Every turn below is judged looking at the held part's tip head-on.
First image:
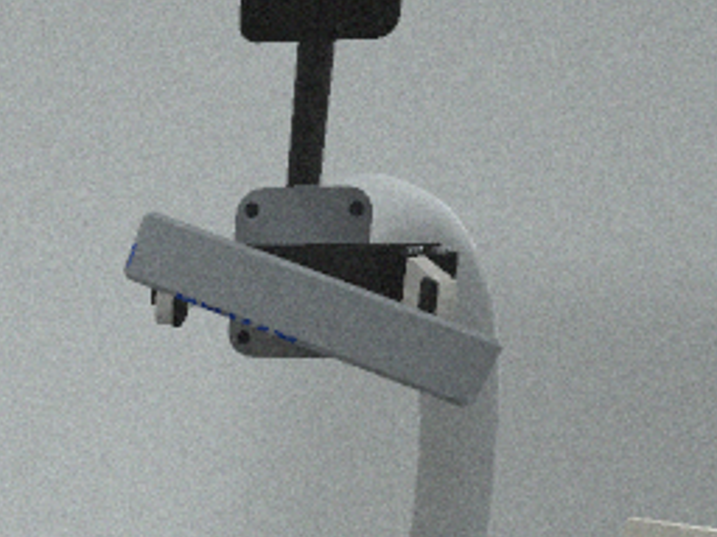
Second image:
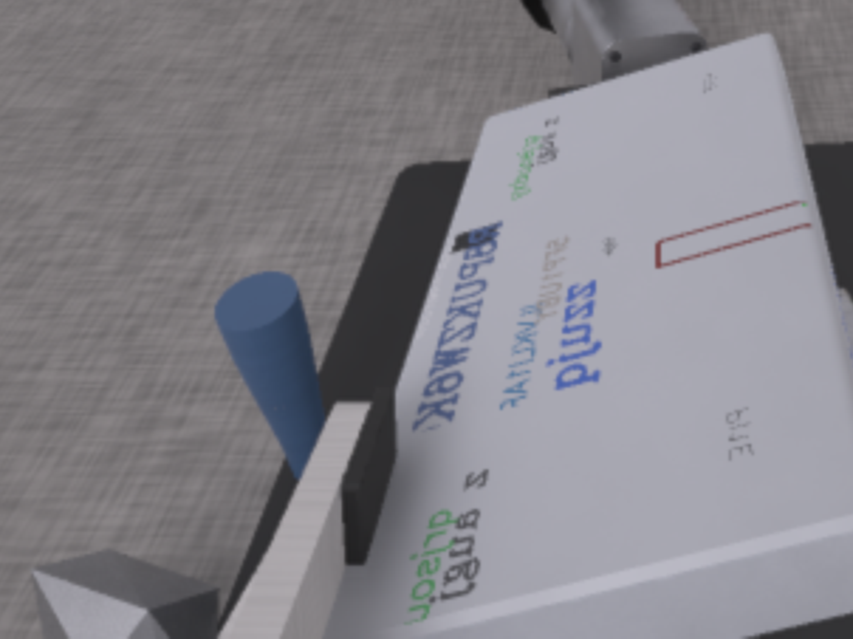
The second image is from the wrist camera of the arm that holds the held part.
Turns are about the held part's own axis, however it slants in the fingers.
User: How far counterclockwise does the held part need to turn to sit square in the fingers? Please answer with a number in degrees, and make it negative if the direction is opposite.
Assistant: 20
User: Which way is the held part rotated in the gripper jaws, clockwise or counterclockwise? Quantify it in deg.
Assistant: clockwise, 20°
